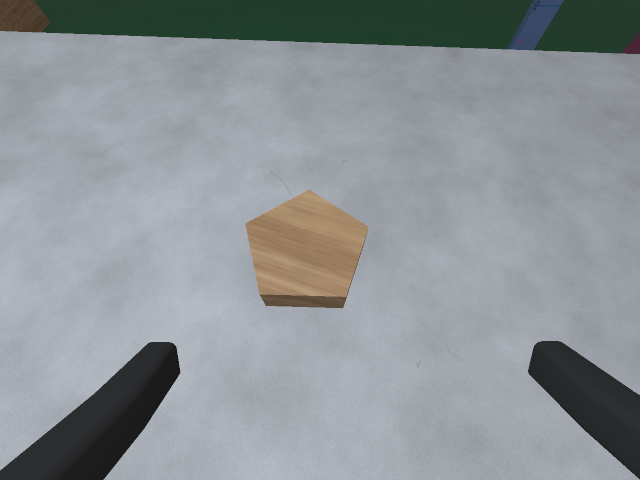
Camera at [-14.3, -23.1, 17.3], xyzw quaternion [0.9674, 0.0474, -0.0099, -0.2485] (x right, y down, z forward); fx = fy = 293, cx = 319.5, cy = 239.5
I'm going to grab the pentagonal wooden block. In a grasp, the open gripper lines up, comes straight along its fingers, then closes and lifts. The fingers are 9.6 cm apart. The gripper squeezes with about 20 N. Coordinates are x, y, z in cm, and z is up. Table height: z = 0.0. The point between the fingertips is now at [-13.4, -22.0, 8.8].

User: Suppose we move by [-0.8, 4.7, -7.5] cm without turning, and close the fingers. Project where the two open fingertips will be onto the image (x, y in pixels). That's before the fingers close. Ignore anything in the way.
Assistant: [246, 287] and [413, 287]

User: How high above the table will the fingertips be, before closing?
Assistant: 1.2 cm

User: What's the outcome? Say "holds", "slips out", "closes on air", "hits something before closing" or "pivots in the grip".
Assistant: holds

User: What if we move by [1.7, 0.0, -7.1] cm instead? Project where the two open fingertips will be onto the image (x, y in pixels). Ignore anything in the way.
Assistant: [273, 381] and [473, 381]

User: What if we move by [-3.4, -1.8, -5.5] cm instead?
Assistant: [138, 415] and [372, 414]
